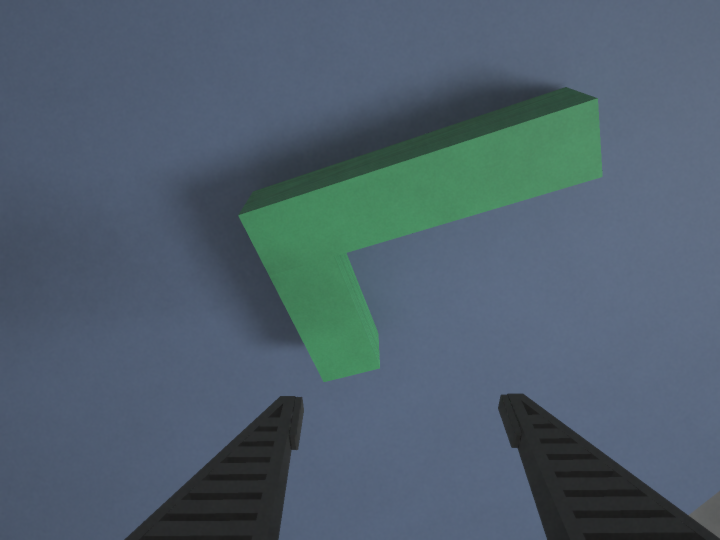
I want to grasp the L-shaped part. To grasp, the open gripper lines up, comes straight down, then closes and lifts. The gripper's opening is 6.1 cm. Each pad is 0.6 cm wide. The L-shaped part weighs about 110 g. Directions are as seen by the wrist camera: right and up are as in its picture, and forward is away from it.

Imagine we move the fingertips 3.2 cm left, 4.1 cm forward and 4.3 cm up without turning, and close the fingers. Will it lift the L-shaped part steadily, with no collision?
Yes
